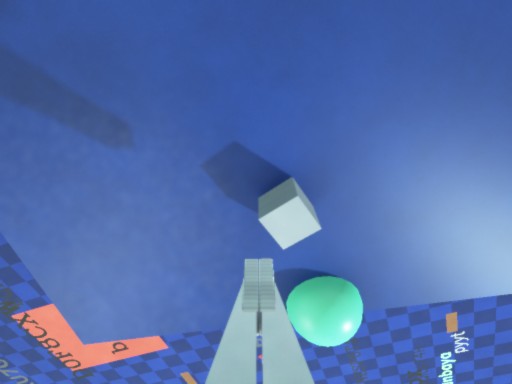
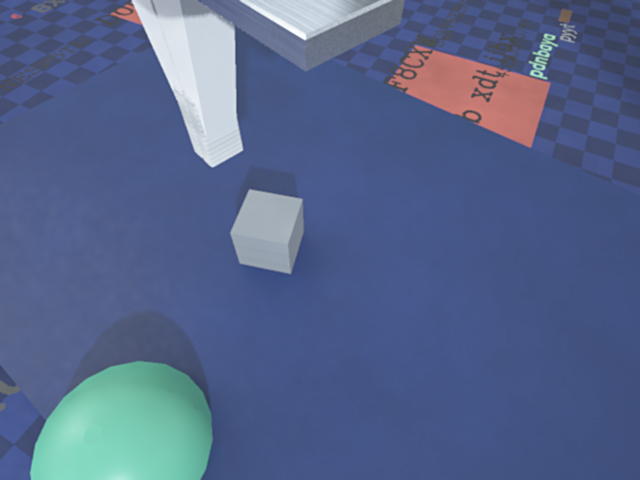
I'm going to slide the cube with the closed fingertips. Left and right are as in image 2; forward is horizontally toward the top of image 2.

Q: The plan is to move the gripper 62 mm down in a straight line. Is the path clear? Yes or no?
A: No
